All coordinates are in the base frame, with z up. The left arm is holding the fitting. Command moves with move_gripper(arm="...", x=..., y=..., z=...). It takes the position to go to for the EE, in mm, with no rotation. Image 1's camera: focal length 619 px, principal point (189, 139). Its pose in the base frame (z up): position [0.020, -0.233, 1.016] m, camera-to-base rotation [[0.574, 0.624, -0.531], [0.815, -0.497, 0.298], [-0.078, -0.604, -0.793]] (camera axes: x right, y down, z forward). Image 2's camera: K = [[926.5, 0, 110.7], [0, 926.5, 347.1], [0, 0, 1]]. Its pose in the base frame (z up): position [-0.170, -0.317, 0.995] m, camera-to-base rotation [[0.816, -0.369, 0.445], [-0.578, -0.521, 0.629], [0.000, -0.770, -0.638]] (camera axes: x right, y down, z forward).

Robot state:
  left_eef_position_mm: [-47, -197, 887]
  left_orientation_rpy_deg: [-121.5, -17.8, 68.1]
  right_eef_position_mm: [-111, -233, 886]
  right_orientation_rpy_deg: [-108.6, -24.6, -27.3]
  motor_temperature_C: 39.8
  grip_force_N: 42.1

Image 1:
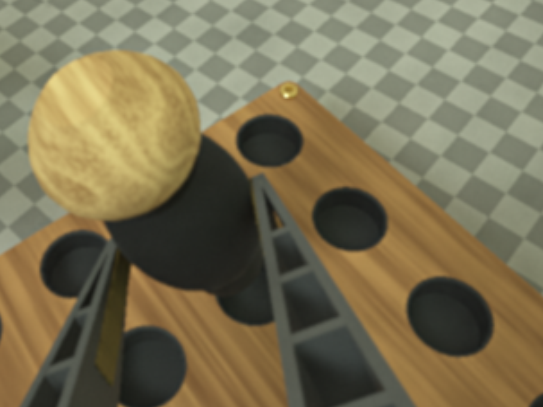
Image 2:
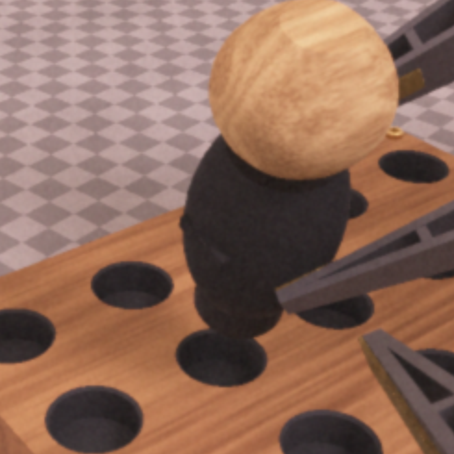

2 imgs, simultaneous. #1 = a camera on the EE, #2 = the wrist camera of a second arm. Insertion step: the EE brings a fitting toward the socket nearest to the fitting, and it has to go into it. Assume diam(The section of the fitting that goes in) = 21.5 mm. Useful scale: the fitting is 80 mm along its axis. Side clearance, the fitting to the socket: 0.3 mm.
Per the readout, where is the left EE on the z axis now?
887 mm
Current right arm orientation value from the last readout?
[-108.6, -24.6, -27.3]
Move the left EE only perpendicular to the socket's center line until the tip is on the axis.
move_gripper(arm="left", x=-44, y=-190, z=887)
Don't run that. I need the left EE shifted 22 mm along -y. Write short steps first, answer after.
Now at [-47, -197, 887]
Move by [0, -22, 0]
x: -47 + 0 = -47
y: -197 - 22 = -219
z: 887 + 0 = 887
So: move_gripper(arm="left", x=-47, y=-219, z=887)
